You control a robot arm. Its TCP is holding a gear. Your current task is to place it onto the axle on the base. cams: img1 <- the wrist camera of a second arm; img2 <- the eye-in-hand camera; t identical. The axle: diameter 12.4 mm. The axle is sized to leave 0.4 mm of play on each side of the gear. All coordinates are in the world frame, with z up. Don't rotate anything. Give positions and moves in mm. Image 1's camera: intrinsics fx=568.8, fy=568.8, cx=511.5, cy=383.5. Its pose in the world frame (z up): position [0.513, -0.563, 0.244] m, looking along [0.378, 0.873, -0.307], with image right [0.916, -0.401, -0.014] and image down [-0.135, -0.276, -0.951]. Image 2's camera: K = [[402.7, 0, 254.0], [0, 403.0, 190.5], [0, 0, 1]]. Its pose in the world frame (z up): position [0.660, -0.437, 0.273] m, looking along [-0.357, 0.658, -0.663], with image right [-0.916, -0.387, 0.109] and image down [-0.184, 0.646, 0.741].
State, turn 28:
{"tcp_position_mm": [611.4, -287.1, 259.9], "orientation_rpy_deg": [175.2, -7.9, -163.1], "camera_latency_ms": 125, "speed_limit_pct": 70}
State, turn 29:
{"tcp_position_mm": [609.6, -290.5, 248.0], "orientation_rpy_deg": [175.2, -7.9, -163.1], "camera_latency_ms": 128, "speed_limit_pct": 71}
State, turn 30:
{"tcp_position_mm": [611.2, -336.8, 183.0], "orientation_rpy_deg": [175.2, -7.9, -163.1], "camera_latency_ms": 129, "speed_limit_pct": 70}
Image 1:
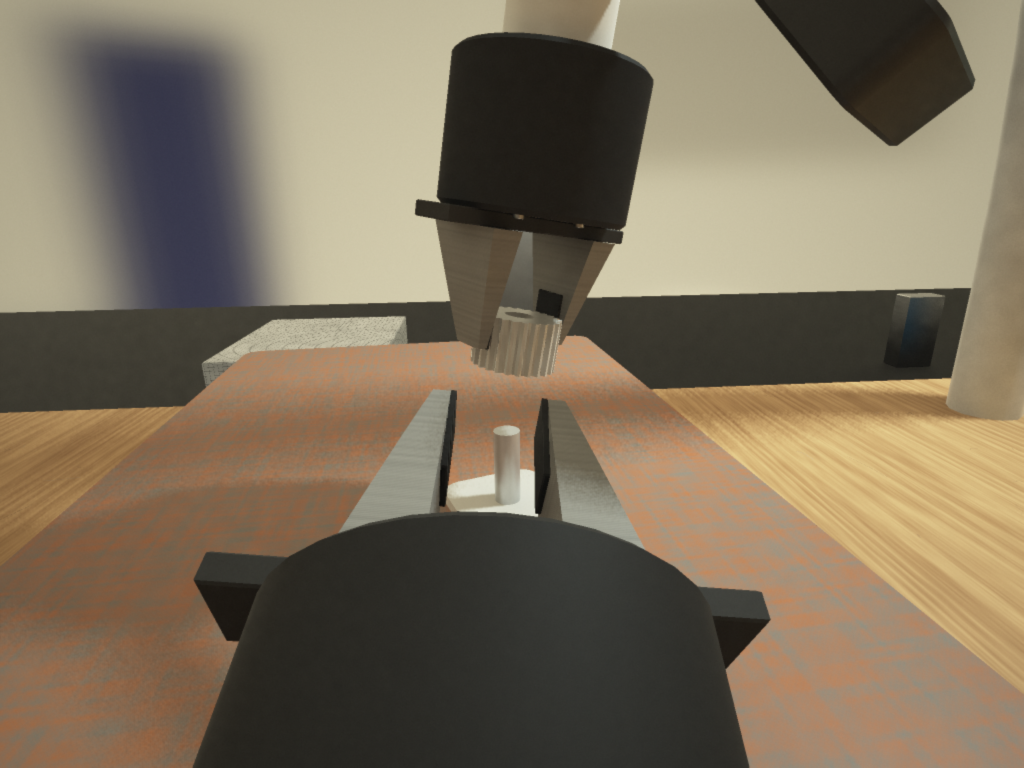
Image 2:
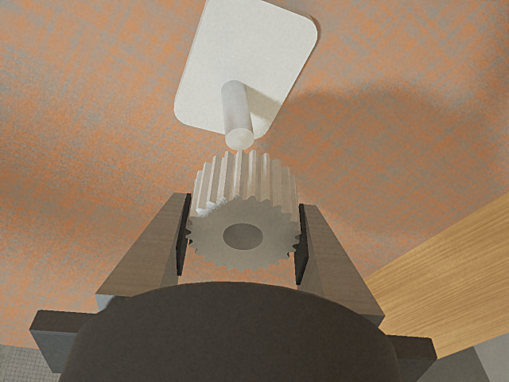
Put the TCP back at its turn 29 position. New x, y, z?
[609.6, -290.5, 248.0]
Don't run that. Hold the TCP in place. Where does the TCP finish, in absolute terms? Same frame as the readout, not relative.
[611.2, -336.8, 183.0]
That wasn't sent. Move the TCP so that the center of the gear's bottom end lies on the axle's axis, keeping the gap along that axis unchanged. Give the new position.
[609.2, -333.8, 183.0]
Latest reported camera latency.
129 ms
